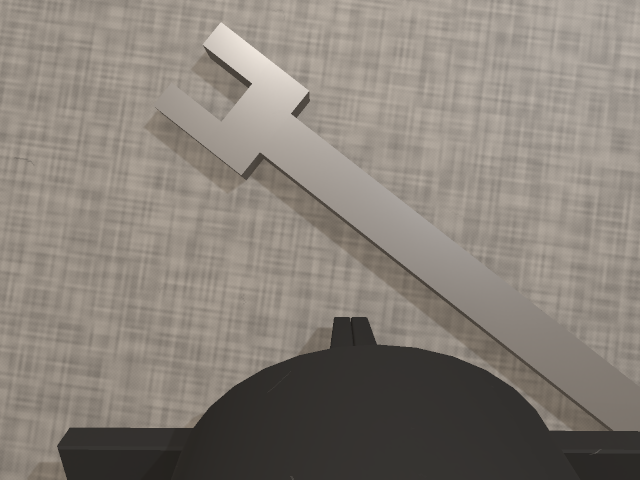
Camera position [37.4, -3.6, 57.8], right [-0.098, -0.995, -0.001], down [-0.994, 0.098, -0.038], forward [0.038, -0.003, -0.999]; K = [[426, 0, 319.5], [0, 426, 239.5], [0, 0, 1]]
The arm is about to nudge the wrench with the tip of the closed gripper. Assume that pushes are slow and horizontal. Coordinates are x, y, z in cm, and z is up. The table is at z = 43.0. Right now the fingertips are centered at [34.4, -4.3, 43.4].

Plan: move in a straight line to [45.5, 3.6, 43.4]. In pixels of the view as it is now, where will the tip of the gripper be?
[90, 40]

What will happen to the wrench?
It slides along with almost no turn.

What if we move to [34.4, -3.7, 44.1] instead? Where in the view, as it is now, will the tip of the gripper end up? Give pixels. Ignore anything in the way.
[333, 349]
